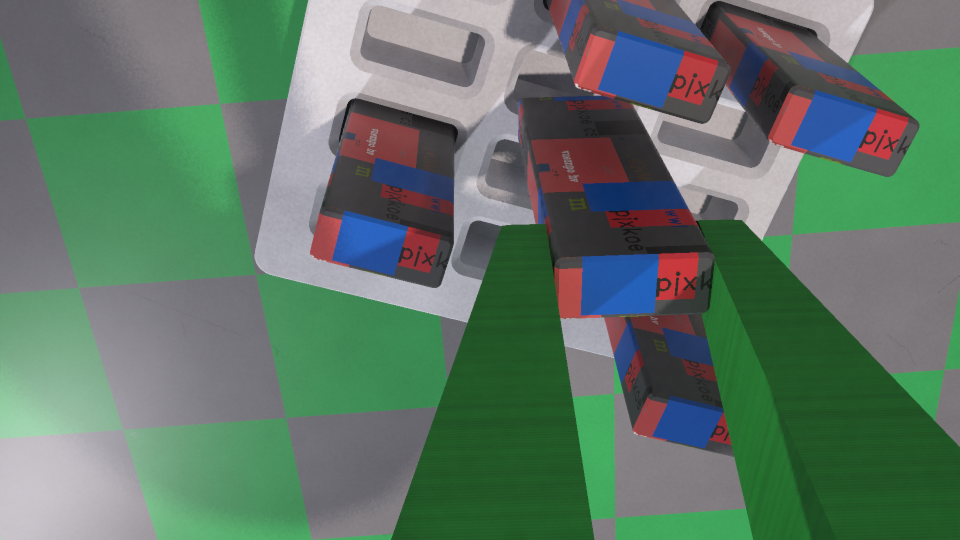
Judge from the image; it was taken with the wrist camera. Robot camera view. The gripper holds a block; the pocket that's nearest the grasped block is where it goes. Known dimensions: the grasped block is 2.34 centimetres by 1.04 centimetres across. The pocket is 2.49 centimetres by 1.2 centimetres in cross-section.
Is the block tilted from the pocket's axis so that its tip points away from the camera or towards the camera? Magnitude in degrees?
0°
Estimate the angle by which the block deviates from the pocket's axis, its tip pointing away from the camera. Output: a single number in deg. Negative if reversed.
0
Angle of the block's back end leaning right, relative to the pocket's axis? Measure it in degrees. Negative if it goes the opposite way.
1
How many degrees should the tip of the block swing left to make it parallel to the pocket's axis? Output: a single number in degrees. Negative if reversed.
-1
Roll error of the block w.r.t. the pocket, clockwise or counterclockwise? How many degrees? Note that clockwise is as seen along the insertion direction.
Counterclockwise, 18°
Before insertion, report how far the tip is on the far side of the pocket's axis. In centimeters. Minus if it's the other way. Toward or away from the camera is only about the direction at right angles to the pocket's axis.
0.33
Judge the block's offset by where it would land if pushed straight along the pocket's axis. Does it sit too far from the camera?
Yes.
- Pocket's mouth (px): (574, 93)
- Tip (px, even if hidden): (573, 119)
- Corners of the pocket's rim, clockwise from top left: (527, 50), (638, 83), (619, 133), (510, 103)
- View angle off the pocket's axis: 20°
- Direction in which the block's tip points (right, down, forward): [-0.05, -0.48, 0.88]
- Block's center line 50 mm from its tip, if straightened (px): (605, 223)
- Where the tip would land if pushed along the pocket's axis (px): (570, 110)
